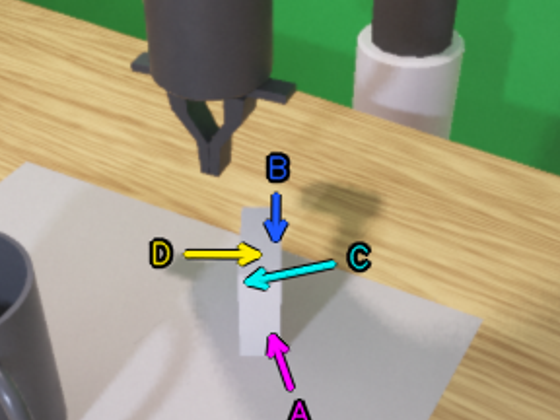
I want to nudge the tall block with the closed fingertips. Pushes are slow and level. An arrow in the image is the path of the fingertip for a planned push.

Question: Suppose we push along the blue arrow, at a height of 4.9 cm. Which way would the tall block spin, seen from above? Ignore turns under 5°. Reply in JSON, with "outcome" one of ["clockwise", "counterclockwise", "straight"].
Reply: {"outcome": "clockwise"}
